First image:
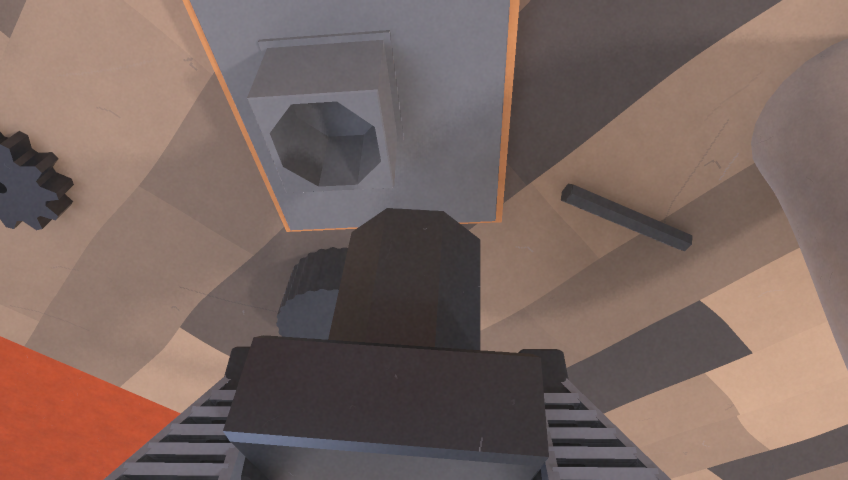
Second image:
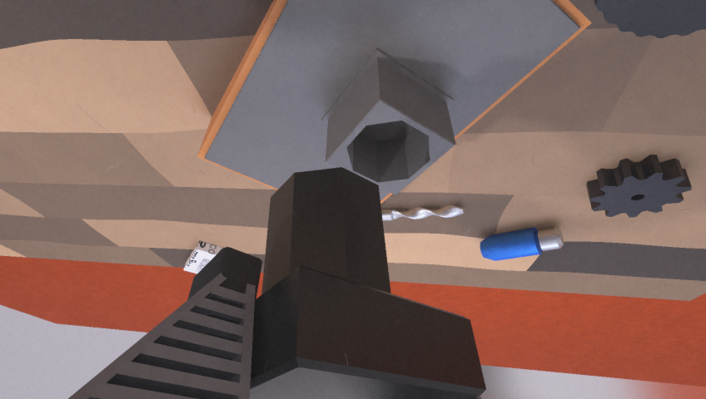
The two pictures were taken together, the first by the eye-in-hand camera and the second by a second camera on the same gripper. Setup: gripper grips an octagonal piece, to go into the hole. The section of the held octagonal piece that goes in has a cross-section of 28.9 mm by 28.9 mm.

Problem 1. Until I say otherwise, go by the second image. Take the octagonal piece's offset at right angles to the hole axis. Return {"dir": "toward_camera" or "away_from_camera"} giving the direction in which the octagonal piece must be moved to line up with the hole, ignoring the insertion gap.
{"dir": "away_from_camera"}

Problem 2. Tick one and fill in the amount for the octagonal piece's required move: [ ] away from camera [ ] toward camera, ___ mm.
Away from camera, 17 mm

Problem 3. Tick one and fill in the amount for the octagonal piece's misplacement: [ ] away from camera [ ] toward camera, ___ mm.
Toward camera, 17 mm

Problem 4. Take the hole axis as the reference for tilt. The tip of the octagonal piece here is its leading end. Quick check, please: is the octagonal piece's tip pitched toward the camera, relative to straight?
Yes

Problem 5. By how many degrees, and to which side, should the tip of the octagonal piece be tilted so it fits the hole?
3° to the right

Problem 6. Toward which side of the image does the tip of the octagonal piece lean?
Left

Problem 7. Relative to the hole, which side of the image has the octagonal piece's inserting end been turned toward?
Left

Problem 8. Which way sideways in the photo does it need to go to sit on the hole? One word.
right
